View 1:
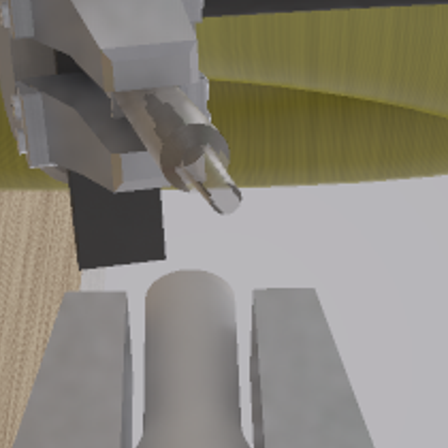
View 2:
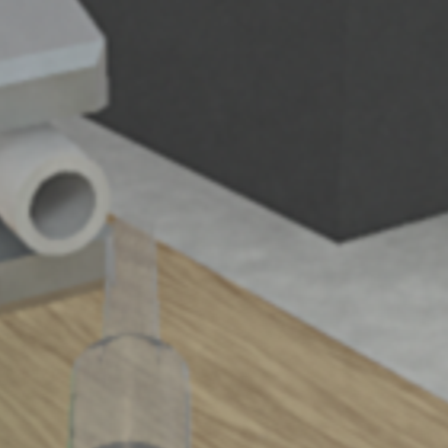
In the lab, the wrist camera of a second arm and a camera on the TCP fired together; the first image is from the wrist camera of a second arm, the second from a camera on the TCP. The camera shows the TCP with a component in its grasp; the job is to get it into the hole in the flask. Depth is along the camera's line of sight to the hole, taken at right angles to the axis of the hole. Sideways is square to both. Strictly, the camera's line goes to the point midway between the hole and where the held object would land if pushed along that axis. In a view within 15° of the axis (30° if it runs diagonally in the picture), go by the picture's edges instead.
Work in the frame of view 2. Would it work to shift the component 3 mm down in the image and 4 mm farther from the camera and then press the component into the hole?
No. Swing the component's tail end 27° up in the image and 8° farther from the camera, pivoting on its tip. Then make that move, and slide it straight in.
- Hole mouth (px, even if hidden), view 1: [190, 300]
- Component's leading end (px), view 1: [226, 199]
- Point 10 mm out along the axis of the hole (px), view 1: [189, 246]
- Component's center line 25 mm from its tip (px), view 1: [192, 155]
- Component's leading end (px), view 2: [132, 232]
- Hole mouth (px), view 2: [62, 205]
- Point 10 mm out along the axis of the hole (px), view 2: [99, 241]
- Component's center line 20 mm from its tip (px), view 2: [130, 360]
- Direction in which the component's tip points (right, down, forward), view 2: [0.01, -0.77, 0.64]
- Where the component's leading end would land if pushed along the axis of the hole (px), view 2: [56, 161]
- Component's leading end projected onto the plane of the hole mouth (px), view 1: [230, 301]

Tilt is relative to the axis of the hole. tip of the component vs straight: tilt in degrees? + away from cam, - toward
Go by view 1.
-26°

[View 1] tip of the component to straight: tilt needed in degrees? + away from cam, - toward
+26°
